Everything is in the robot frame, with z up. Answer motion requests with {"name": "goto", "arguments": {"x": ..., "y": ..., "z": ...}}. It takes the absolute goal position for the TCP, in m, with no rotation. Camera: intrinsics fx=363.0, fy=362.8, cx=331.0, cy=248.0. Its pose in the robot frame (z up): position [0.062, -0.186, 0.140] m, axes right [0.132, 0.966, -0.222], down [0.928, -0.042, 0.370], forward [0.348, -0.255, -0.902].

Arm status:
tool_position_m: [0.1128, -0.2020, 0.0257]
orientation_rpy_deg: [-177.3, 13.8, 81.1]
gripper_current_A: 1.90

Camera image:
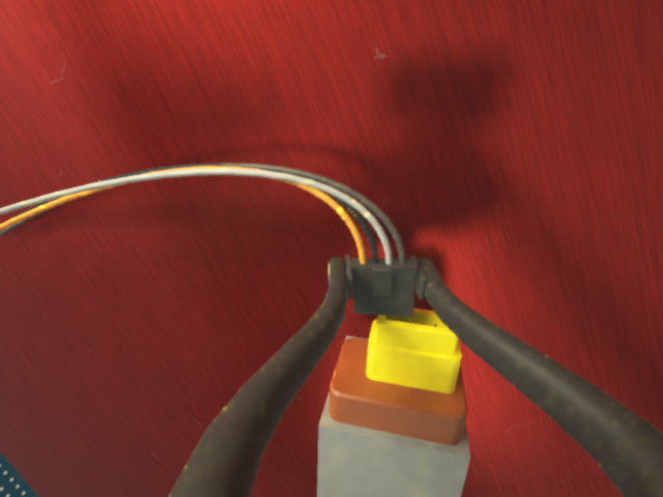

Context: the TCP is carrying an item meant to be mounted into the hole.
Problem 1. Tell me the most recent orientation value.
[-177.3, 13.8, 81.1]

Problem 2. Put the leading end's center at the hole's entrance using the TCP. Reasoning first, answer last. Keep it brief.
Now at [0.1128, -0.2020, 0.0257]
Move by [0.0034, 0.0108, -0.0003]
x: 0.1128 + 0.0034 = 0.1162
y: -0.2020 + 0.0108 = -0.1912
z: 0.0257 - 0.0003 = 0.0254
Answer: {"name": "goto", "arguments": {"x": 0.1162, "y": -0.1912, "z": 0.0254}}
